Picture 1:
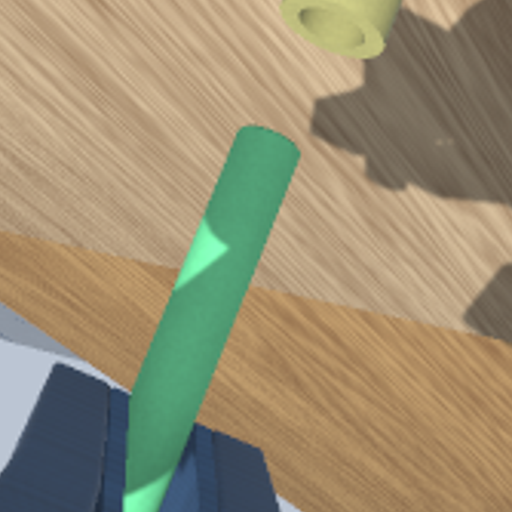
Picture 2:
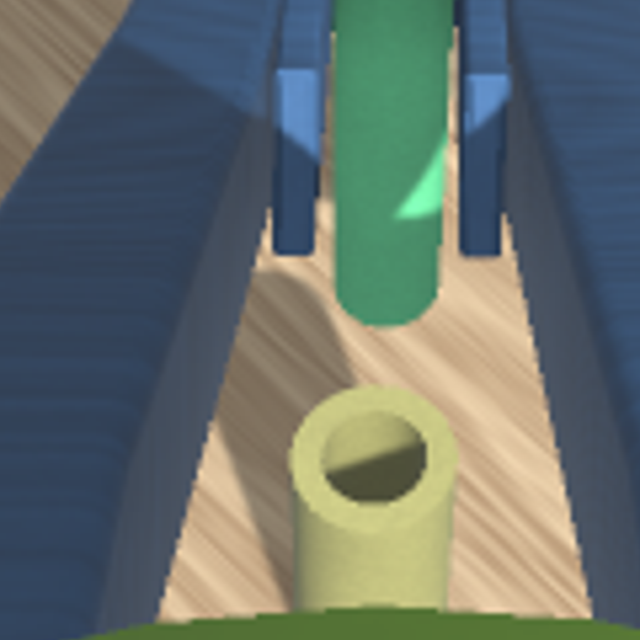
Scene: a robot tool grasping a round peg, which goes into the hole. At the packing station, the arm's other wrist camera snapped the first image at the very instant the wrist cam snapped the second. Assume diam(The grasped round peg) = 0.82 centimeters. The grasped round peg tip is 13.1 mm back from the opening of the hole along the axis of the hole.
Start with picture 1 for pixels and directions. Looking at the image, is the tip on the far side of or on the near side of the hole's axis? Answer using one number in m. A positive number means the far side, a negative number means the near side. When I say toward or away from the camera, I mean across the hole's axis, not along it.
0.0075
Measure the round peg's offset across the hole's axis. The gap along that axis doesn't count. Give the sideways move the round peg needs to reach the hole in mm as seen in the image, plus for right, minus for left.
+1.7 mm
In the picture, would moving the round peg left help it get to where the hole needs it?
No
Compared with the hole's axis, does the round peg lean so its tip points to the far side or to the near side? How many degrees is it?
0 deg
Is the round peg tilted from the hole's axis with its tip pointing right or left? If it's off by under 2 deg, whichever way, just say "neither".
neither
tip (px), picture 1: x=270, y=140
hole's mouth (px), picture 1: x=331, y=27
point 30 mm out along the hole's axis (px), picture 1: x=239, y=256
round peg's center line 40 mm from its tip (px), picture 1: x=147, y=445
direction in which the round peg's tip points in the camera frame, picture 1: [0.35, -0.92, 0.19]
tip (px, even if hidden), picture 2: x=386, y=286
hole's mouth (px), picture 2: x=374, y=457
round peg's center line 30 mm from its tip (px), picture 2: x=393, y=52
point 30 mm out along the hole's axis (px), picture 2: x=379, y=248
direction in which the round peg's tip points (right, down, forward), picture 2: [-0.11, 0.65, 0.75]
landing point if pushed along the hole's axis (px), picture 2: x=384, y=373
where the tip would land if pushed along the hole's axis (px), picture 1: x=308, y=45
